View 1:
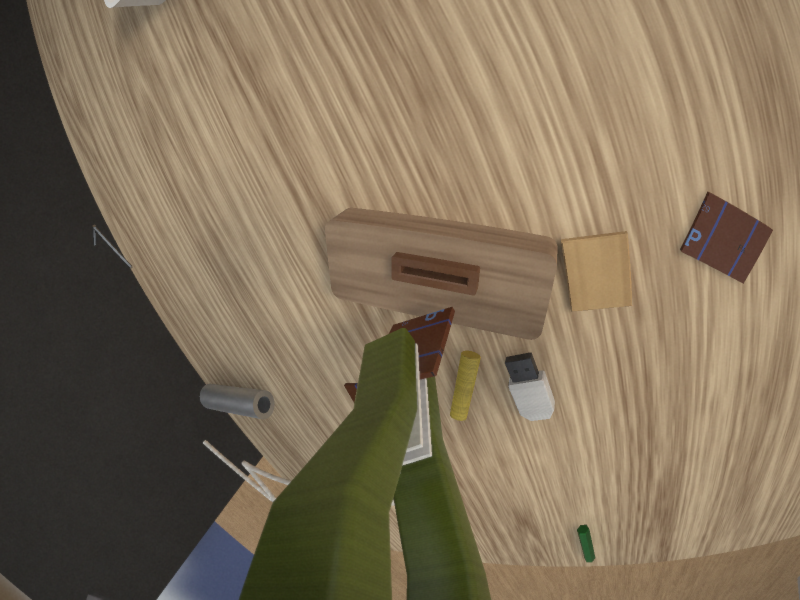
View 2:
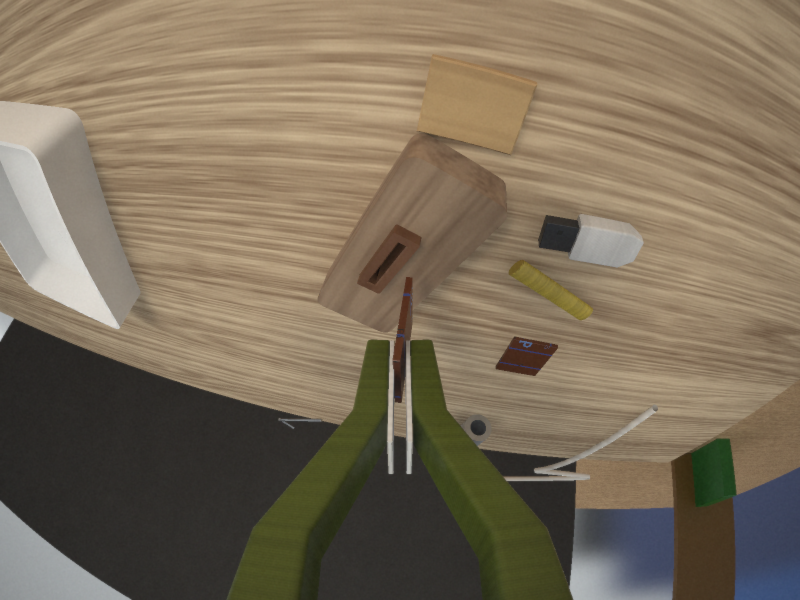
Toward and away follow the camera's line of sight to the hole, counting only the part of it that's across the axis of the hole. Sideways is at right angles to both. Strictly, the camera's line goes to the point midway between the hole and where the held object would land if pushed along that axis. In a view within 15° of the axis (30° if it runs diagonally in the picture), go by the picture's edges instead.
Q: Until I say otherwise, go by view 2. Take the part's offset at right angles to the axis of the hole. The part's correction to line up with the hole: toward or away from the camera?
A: Toward
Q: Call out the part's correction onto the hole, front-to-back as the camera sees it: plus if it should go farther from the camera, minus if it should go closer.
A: -4 mm
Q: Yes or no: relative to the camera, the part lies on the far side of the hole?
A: Yes
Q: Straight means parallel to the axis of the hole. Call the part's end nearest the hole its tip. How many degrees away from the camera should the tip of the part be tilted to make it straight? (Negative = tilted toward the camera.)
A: -5°
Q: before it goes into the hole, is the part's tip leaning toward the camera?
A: no
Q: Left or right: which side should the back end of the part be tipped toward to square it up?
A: Left
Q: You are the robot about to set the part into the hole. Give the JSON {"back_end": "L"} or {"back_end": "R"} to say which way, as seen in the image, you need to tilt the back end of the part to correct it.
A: {"back_end": "L"}
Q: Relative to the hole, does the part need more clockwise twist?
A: Yes.
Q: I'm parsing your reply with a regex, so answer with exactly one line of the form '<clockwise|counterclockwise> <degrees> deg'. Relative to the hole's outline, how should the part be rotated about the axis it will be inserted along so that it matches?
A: clockwise 29 deg
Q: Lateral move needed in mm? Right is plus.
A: -11 mm
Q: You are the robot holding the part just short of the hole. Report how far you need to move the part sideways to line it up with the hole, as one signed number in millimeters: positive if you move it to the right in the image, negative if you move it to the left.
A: -11 mm
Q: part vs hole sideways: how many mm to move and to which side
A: 11 mm, left
